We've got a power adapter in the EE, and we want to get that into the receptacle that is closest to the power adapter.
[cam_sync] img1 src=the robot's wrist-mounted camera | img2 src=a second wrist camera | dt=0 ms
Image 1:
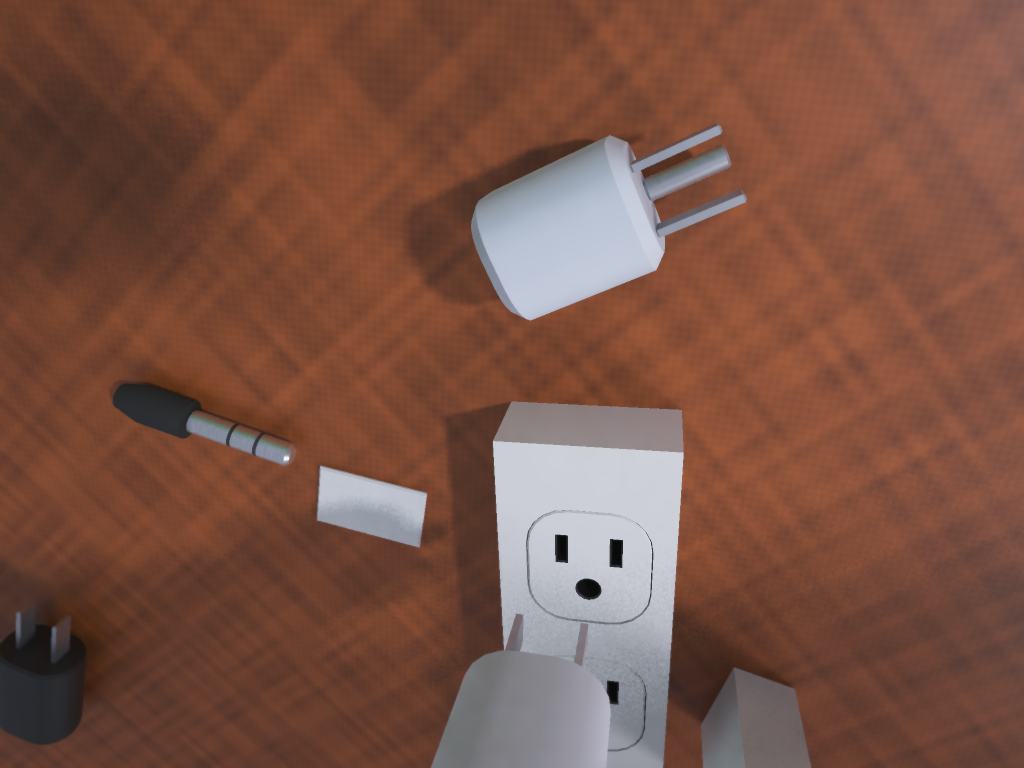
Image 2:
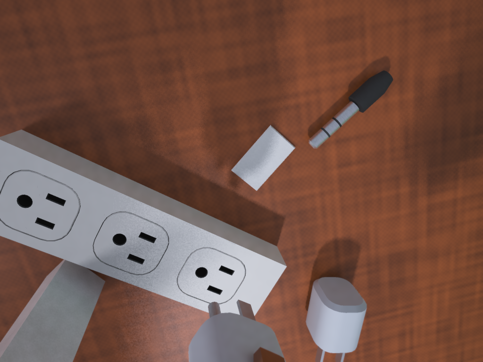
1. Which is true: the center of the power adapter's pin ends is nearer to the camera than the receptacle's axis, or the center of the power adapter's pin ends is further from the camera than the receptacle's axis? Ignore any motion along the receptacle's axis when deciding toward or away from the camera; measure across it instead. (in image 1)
Nearer
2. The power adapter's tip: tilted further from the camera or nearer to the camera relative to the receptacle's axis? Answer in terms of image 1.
Further
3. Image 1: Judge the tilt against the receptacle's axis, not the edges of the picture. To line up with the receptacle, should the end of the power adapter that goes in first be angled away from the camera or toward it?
toward
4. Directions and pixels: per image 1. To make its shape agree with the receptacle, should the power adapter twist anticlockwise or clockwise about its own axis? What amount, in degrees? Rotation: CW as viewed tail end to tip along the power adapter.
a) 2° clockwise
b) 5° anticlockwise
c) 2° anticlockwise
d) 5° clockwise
c
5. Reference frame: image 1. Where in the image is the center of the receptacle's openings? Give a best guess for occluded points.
[588, 569]
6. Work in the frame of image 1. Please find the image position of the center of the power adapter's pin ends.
[550, 651]
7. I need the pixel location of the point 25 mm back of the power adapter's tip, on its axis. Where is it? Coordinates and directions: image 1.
[528, 753]
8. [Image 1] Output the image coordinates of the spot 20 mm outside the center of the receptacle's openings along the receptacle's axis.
[579, 628]
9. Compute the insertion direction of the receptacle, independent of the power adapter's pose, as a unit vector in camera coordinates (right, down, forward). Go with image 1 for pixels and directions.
[0.19, -0.39, 0.90]
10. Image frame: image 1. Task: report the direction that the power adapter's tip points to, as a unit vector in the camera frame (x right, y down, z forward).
[0.20, -0.34, 0.92]
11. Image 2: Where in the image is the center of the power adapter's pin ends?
[225, 310]
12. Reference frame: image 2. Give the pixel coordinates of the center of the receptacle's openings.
[211, 276]
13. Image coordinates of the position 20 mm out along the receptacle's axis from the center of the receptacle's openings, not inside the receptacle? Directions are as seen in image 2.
[214, 302]
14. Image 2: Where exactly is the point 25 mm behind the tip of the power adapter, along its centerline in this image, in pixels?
[236, 358]
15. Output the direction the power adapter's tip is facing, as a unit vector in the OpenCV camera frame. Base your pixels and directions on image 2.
[-0.20, -0.33, 0.92]
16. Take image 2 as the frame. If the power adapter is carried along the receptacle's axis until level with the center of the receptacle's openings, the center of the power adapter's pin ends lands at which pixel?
[219, 271]
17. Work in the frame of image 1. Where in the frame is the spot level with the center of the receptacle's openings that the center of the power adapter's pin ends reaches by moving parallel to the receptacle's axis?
[569, 560]
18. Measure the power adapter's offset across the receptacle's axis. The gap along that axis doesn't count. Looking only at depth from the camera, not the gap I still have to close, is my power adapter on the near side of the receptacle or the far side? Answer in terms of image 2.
It's on the near side.
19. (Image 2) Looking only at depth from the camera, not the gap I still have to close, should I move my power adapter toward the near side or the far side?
Toward the far side.
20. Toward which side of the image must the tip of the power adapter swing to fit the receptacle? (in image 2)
Right
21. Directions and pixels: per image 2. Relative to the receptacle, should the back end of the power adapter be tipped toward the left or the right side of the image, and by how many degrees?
Toward the left side, 3 degrees
